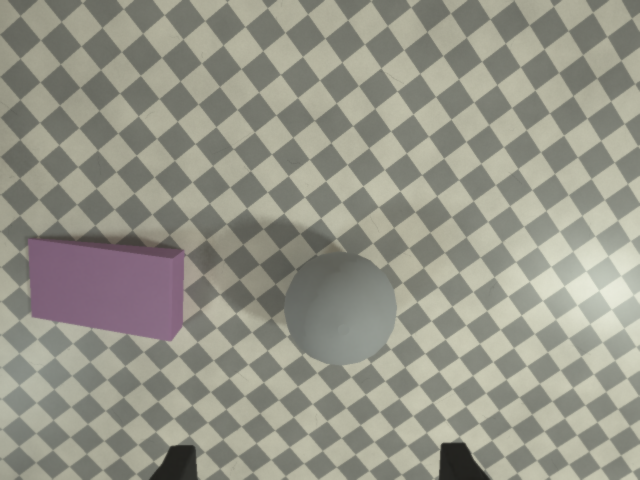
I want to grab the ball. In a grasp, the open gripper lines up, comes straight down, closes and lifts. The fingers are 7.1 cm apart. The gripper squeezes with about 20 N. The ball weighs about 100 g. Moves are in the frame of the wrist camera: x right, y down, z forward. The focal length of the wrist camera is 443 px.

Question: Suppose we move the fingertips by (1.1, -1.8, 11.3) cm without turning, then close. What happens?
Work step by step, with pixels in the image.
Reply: Open fingertips: (274, 327) and (403, 326)
Their height above the table: 6.5 cm
Way in: clear.
The fingers overlap it by 0.3 cm from their tips.
They meet a corner or a slope.
That's too steep for friction to hold.
Answer: It slips out of the fingers as they lift.
